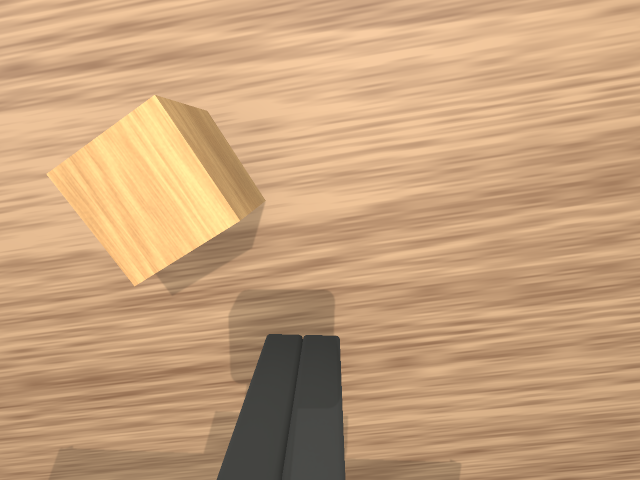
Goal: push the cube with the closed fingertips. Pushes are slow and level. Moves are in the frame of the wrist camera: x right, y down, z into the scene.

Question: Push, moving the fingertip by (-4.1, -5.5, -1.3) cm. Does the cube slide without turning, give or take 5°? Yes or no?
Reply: No

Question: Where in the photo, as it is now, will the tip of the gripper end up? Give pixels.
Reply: (184, 201)

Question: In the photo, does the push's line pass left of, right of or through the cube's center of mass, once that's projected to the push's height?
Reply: Left of it
